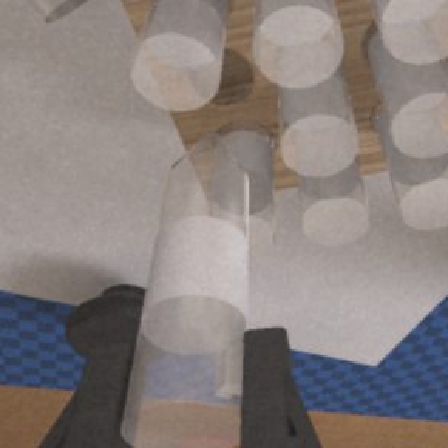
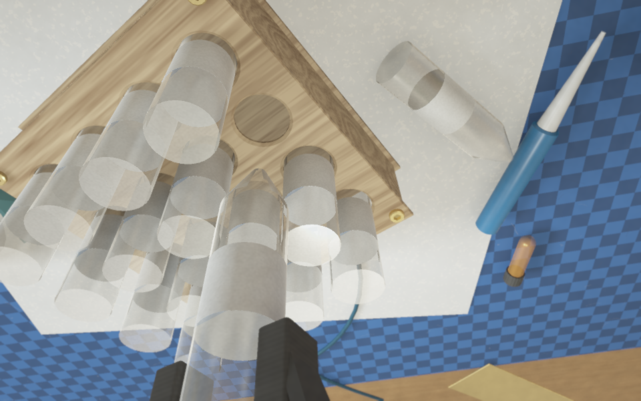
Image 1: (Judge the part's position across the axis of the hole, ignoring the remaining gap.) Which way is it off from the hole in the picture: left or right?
Left
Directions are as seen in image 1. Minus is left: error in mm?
-0.8 mm
